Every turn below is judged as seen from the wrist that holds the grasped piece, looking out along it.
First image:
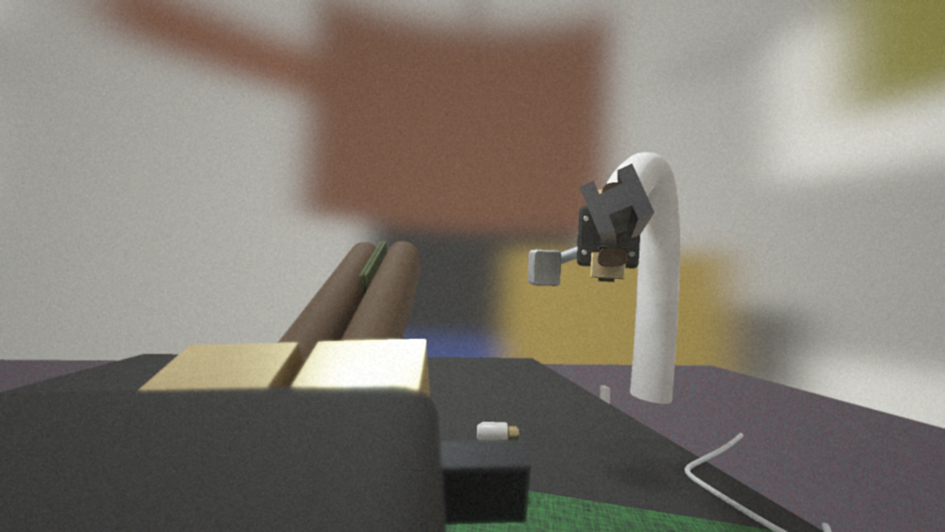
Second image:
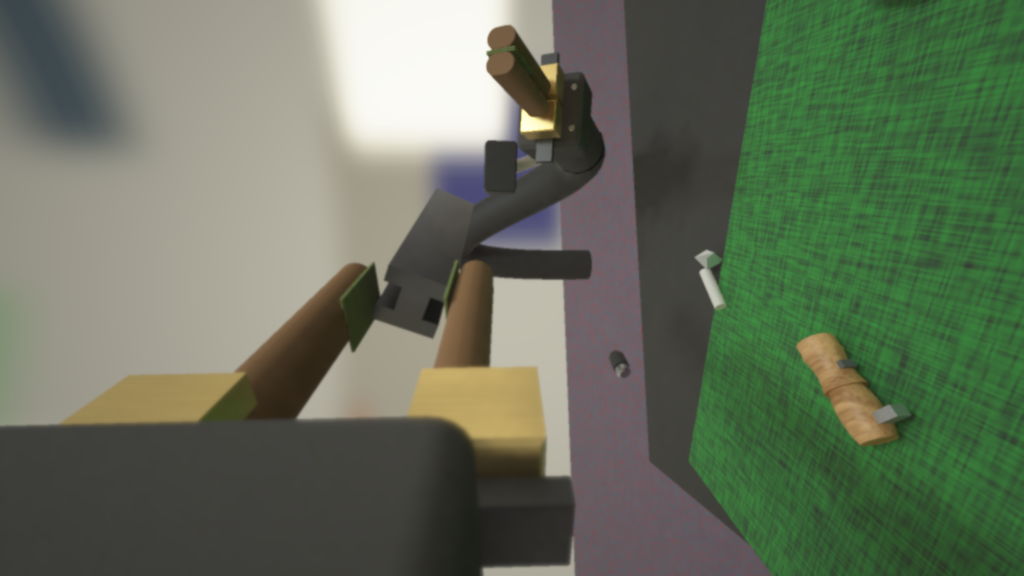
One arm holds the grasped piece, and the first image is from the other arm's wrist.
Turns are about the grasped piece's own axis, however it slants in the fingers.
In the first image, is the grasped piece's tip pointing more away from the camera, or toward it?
Toward
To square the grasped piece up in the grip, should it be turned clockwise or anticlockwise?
Anticlockwise
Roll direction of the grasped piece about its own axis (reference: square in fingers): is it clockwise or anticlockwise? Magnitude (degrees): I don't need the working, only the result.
Clockwise, 24°
